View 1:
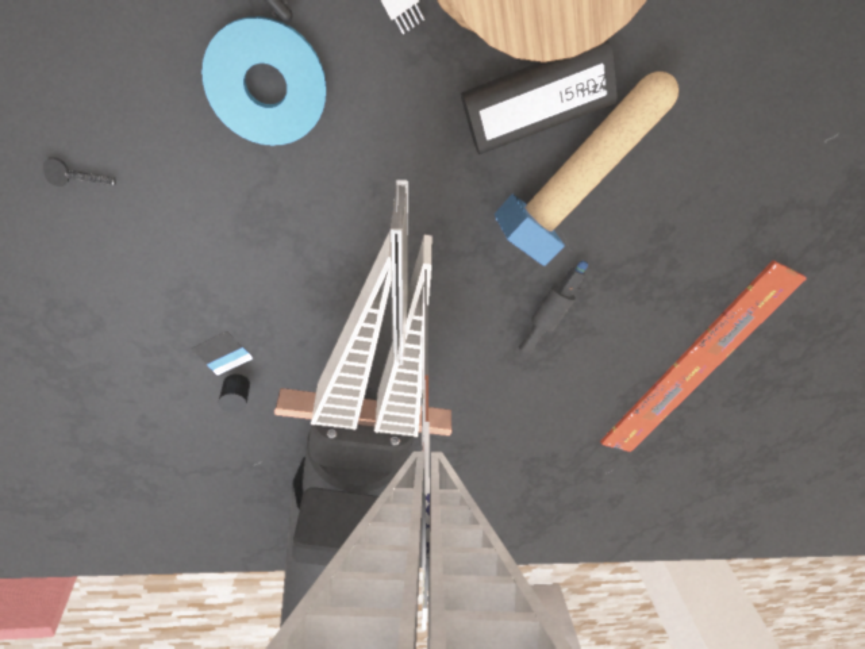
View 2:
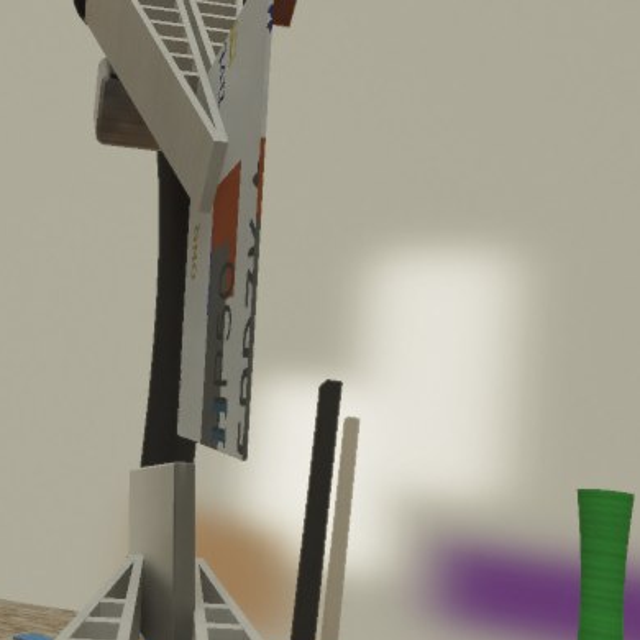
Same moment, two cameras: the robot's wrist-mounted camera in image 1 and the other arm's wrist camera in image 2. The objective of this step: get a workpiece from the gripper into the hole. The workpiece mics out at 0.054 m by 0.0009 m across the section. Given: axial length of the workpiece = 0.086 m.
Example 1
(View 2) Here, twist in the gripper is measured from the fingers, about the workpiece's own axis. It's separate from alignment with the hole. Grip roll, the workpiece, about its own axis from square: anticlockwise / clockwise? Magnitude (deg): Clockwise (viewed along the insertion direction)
0.3 degrees clockwise
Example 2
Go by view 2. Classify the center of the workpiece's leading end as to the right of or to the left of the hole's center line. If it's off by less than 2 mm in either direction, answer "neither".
Right
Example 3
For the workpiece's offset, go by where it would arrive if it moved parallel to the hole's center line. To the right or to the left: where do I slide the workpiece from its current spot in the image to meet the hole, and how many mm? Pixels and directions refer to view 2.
To the left, 11 mm
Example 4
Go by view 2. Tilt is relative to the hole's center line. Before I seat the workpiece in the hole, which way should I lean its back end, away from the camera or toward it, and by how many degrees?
Away from the camera, by 8.6 degrees.
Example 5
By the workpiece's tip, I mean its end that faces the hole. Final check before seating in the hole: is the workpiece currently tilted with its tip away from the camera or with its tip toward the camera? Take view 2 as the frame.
It is tilted with its tip 8.6° away from the camera.
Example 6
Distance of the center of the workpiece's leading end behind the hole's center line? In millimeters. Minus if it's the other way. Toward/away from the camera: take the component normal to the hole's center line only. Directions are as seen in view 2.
-5
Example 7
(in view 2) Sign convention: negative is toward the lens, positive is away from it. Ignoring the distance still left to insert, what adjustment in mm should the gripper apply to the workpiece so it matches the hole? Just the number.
5
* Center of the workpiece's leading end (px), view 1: [424, 328]
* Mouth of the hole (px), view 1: [397, 303]
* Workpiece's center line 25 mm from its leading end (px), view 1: [424, 387]
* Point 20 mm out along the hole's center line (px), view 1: [394, 341]
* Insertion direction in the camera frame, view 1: [0.00, -0.61, 0.79]
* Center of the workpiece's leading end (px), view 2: [205, 445]
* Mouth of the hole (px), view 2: [155, 466]
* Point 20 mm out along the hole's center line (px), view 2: [156, 376]
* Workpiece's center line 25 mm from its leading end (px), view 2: [211, 327]
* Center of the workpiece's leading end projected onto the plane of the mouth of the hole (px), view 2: [205, 466]
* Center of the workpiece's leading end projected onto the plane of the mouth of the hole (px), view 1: [424, 320]
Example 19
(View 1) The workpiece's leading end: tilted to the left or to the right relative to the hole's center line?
Left
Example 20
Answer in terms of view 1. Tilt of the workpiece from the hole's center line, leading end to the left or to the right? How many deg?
1.5 degrees left
